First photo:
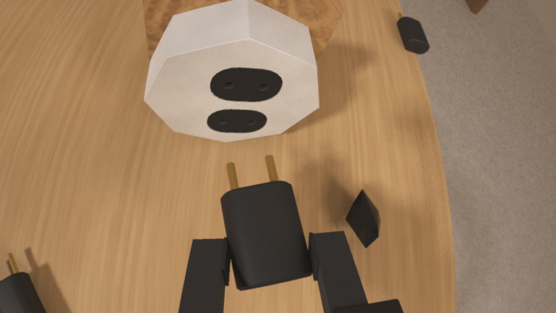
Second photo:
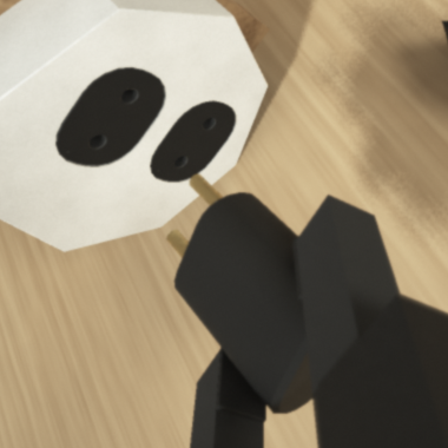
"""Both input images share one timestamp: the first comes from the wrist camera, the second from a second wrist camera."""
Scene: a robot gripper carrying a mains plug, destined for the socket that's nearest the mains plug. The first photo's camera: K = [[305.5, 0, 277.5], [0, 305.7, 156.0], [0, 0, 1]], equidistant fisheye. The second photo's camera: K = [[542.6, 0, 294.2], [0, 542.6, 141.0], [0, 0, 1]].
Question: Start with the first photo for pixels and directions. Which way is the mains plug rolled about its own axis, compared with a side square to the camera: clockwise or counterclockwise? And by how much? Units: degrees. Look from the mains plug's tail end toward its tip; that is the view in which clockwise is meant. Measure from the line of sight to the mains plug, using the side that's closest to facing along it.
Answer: Clockwise, 0.7°

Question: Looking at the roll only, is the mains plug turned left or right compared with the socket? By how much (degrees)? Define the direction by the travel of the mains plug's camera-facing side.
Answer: Left, 12.8°

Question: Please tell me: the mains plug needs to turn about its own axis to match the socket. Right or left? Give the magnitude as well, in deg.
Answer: Right, 12.8°

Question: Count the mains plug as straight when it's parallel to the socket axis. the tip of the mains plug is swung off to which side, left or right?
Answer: left

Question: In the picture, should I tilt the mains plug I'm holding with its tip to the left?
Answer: No

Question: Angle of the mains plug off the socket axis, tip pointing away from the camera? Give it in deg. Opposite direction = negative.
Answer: +2.2

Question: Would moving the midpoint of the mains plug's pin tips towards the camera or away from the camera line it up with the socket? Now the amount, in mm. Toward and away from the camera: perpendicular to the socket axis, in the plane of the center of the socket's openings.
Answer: Towards, 1.8 mm

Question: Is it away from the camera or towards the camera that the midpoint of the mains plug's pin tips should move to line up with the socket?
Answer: Towards
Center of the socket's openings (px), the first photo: [246, 86]
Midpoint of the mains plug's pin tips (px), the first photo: [249, 160]
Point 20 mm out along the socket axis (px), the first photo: [247, 118]
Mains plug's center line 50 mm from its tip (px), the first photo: [271, 262]
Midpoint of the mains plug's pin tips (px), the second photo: [183, 207]
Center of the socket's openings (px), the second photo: [113, 119]
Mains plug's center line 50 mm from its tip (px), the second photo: [296, 330]
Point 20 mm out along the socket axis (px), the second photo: [142, 157]
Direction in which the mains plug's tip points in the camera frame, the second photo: [-0.64, -0.50, 0.58]
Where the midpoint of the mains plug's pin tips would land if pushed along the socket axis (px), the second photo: [118, 121]
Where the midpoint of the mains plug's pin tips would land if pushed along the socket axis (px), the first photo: [245, 88]
